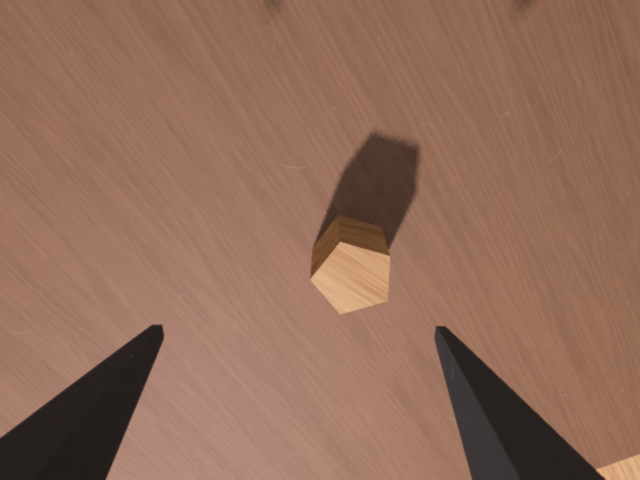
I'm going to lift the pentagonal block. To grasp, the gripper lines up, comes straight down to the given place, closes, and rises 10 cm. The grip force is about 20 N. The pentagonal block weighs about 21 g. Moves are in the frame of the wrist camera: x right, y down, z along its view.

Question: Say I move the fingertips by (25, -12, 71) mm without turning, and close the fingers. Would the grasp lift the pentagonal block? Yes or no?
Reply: Yes

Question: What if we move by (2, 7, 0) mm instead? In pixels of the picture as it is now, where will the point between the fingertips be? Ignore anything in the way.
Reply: (305, 350)

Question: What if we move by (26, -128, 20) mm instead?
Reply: (364, 8)

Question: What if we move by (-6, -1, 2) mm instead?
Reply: (283, 328)

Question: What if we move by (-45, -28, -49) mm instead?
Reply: (110, 261)
